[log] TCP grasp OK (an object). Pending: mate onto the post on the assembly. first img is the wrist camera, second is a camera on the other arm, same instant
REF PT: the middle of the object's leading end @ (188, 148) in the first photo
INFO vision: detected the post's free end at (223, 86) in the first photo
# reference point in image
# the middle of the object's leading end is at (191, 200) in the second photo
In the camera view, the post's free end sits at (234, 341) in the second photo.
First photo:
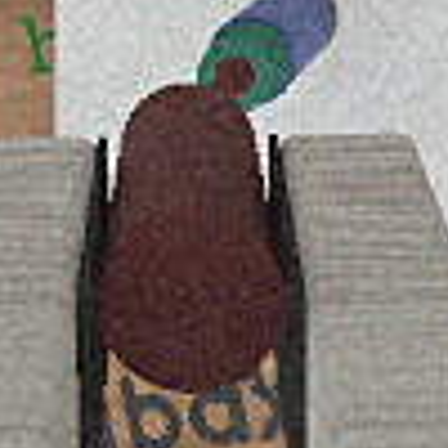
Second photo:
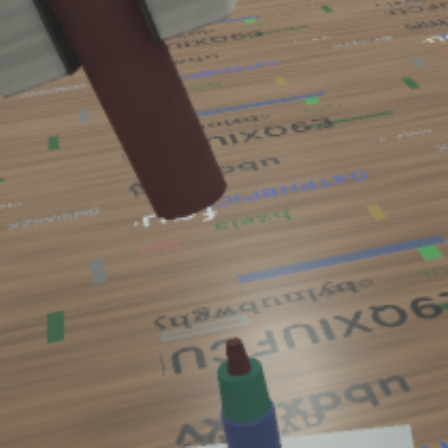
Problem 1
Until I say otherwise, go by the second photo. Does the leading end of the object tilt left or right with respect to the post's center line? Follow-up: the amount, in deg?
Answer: 13 deg right
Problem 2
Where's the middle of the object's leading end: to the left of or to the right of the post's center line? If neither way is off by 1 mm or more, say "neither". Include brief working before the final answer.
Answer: Leading end at (191, 200), post at (234, 341)
Gap along the axis ≈ 26.2 mm
Pushed straight on, it lands at (221, 341)
Its miss has a component of 12.5 px left
Scale that way ≈ 5.81 px/mm
Offset = 12.5 / 5.81 = 2.2 mm
Answer: Left
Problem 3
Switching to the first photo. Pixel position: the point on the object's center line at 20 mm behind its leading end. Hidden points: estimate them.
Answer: (189, 204)
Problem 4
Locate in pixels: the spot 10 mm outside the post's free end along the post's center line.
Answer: (202, 106)
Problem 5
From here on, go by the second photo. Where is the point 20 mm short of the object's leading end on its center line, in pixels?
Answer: (133, 75)
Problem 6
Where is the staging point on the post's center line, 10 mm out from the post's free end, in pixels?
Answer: (224, 291)
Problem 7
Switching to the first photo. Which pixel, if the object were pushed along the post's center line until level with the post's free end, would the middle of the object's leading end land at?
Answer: (244, 91)
